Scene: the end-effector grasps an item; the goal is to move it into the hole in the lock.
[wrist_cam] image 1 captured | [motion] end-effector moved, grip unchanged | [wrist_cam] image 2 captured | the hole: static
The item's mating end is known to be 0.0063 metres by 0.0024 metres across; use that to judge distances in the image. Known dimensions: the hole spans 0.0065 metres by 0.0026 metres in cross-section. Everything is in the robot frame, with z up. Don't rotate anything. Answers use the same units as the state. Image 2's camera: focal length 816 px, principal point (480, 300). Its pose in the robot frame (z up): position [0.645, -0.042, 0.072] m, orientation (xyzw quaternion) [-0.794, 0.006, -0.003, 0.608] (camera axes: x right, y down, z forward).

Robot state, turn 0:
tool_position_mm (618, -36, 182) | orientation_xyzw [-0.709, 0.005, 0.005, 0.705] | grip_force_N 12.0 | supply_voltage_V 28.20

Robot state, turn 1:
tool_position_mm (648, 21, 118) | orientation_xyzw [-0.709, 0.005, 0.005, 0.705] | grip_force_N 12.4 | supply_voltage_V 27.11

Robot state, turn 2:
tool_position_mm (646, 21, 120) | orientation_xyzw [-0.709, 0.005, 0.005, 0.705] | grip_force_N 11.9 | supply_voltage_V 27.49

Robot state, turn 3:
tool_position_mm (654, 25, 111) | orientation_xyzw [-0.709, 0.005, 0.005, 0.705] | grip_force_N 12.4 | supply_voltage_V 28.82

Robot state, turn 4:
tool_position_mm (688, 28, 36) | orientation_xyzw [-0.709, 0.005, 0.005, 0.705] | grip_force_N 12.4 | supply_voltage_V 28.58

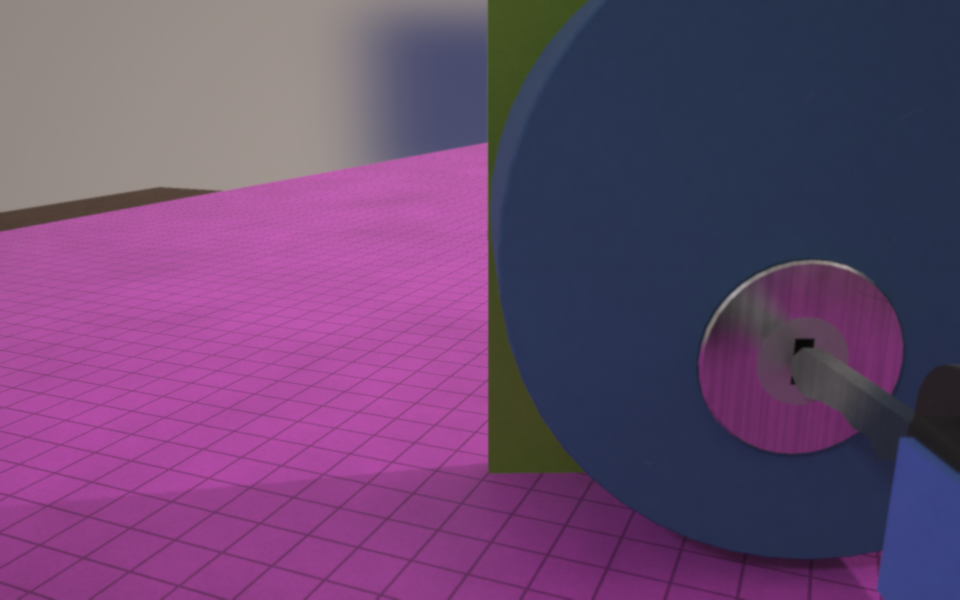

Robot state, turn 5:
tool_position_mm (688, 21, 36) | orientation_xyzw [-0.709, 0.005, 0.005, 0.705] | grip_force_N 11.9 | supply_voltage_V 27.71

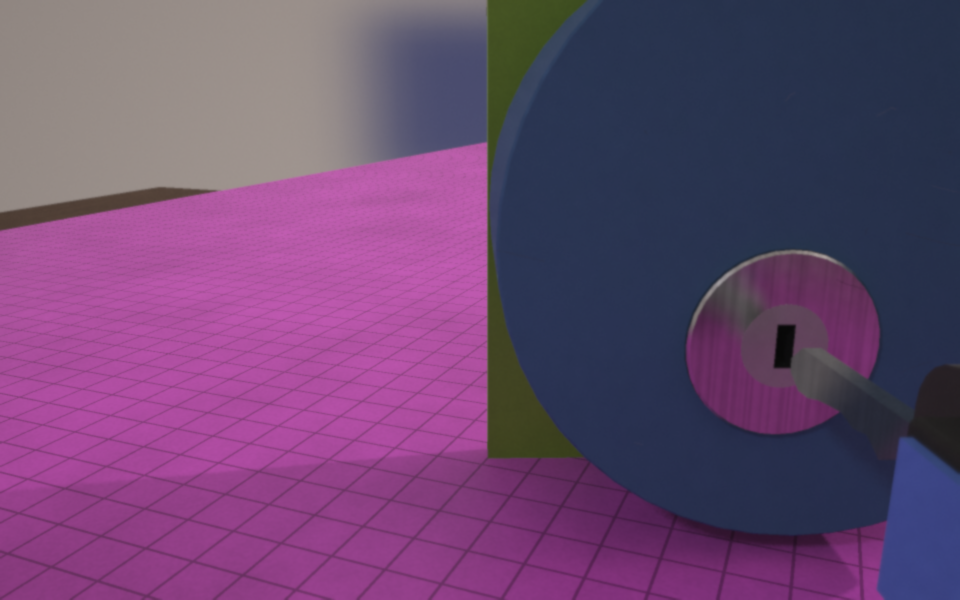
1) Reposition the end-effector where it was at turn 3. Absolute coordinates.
(654, 25, 111)
